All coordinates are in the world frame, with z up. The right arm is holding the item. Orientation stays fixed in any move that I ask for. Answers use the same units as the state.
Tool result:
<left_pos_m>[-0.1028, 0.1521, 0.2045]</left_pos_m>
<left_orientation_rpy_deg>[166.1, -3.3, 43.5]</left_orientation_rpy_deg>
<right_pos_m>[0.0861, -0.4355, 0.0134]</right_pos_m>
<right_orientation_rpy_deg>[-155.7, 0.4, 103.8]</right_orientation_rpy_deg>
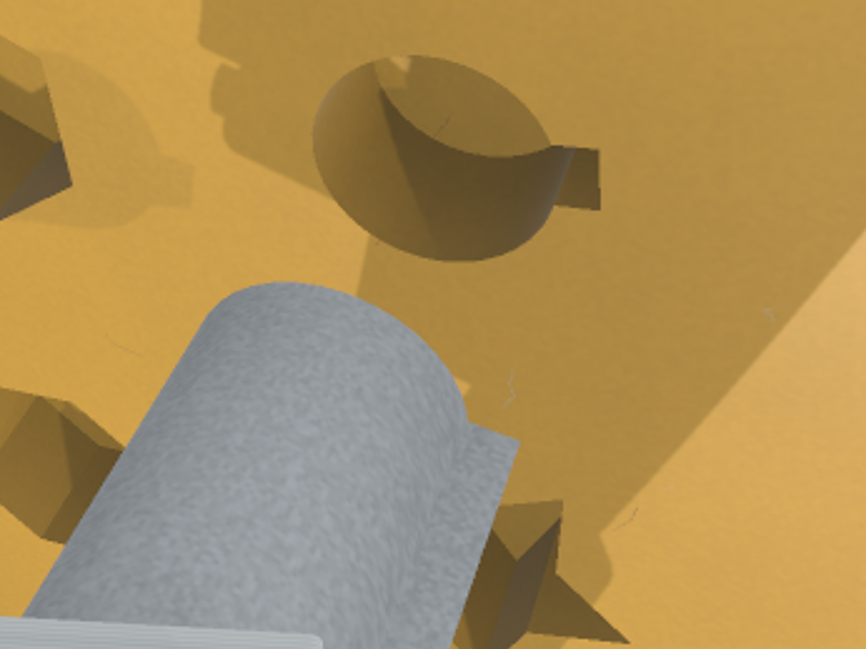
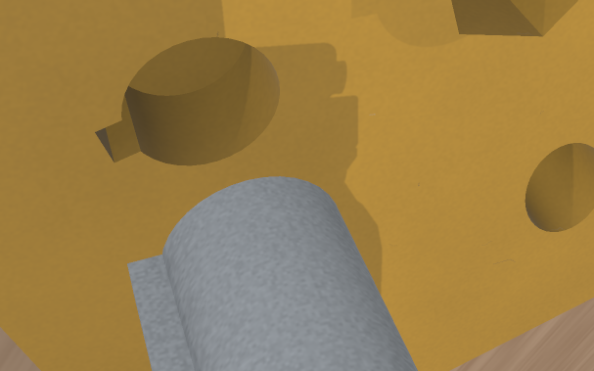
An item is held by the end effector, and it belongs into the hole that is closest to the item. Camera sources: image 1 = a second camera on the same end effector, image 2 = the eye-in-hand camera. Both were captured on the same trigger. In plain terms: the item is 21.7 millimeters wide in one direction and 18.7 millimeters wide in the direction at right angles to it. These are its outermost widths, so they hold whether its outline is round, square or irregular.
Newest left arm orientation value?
[166.1, -3.3, 43.5]

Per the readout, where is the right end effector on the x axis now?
0.0861

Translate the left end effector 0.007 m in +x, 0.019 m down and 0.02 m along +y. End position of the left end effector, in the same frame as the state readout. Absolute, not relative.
[-0.0958, 0.1721, 0.1855]
